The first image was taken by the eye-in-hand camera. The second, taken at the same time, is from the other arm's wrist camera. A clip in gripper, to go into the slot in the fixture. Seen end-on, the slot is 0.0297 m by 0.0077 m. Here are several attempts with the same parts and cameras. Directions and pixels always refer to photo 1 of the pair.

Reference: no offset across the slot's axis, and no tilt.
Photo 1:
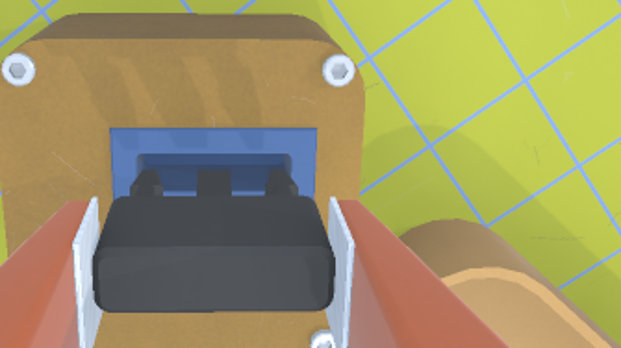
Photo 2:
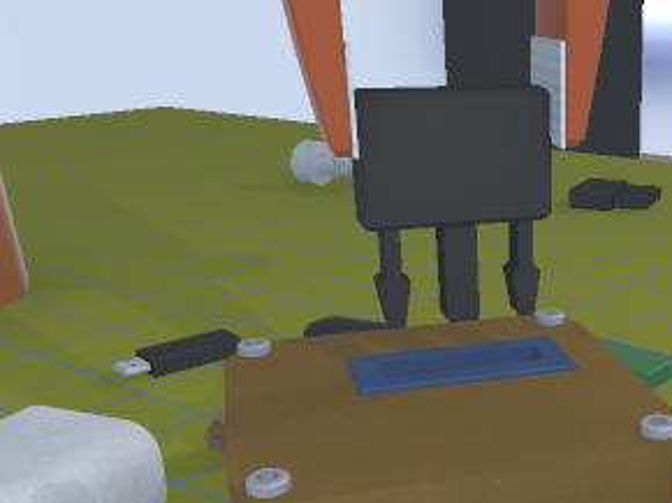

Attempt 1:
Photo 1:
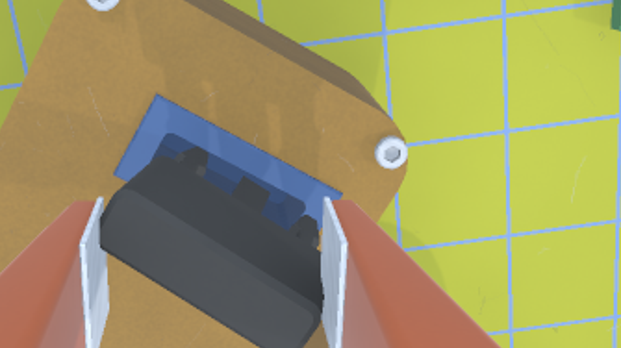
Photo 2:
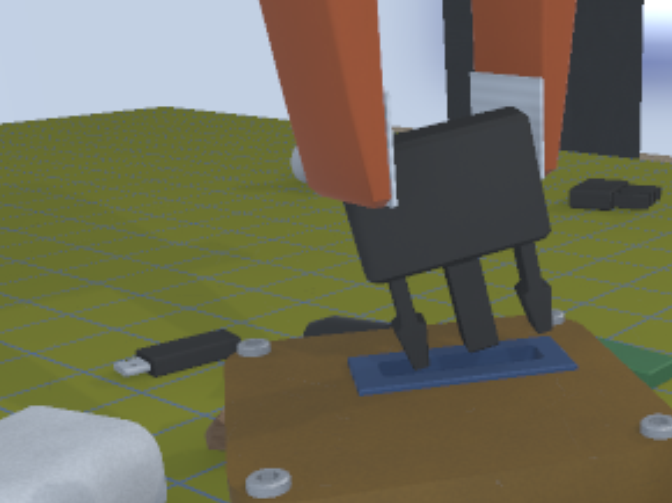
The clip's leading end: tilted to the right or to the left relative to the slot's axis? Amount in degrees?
10° right

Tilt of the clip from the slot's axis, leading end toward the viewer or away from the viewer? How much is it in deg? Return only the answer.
5° away

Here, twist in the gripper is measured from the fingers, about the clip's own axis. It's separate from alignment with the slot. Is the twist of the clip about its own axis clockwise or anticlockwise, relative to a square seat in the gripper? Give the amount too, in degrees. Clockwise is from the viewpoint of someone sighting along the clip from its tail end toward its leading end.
31° clockwise

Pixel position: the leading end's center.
[247, 198]

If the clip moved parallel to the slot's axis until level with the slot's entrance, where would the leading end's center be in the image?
[247, 193]

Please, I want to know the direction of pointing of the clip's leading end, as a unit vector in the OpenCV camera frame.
[0.16, -0.27, 0.95]

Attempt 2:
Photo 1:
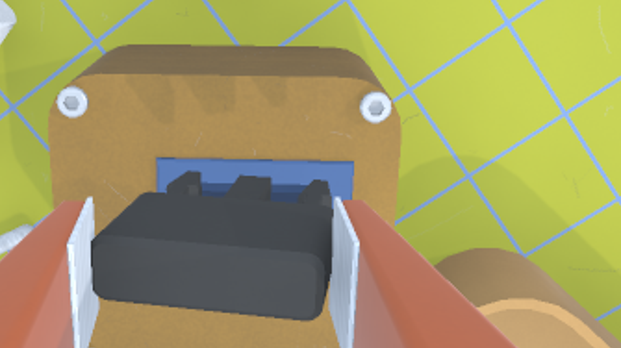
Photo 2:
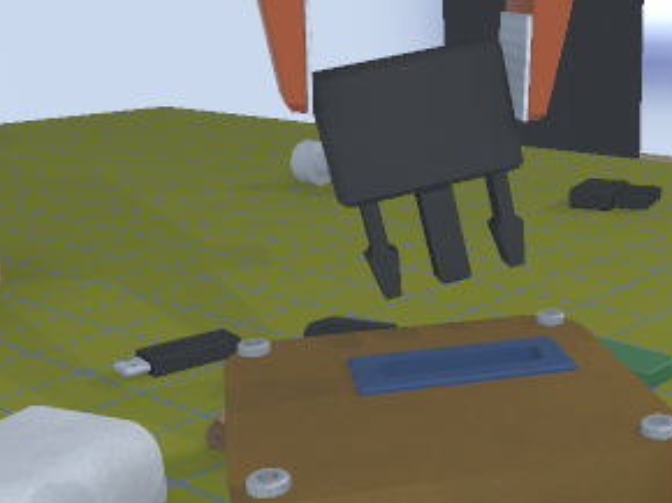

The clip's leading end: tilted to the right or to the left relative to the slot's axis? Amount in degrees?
10° right

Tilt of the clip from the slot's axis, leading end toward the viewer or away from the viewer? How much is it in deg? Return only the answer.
1° away

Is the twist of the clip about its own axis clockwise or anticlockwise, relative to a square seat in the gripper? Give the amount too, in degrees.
0°

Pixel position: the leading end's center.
[255, 193]

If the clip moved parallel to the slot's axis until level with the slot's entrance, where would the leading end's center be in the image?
[256, 170]

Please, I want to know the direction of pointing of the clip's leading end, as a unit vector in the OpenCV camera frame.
[0.21, -0.30, 0.93]
